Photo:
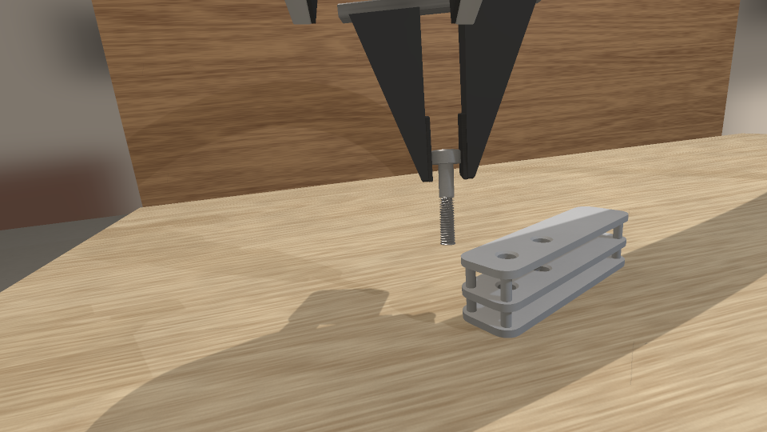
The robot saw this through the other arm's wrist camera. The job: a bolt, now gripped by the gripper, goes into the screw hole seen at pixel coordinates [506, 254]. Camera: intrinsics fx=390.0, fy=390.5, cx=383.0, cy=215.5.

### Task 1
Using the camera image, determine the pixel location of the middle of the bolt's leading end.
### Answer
(447, 244)

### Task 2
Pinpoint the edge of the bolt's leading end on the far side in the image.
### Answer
(448, 243)

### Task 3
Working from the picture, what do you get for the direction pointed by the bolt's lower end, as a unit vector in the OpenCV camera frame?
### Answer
[0.04, 1.00, 0.08]

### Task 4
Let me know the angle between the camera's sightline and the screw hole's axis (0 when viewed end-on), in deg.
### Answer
69

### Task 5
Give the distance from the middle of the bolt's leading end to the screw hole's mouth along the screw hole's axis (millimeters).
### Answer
2.1

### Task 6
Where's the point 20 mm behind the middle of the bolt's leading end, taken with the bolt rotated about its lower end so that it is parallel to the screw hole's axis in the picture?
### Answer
(446, 206)

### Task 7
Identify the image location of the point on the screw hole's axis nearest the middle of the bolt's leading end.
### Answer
(506, 250)

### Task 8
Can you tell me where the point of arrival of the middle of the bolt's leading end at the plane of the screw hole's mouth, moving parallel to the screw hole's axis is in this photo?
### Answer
(447, 247)

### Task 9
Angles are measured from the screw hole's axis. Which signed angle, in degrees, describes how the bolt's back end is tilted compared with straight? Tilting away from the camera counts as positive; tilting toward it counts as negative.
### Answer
+11°

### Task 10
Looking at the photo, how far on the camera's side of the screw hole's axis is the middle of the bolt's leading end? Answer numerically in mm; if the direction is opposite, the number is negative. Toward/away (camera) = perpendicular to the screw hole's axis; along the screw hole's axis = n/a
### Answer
-9.9

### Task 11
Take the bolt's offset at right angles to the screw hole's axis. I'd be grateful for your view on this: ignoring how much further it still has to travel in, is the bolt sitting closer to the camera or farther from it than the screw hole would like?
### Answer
farther

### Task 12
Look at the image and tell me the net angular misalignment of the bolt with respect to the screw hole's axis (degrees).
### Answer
11
